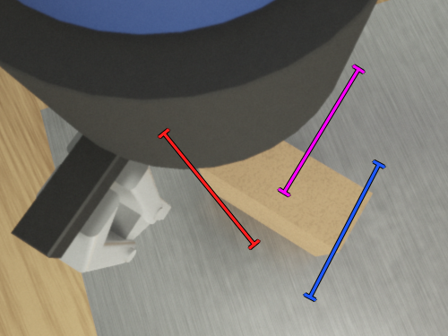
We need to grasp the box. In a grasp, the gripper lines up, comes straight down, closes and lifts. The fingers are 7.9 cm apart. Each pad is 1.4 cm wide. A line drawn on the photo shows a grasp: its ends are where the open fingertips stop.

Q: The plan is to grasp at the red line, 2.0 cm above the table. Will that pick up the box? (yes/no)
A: no
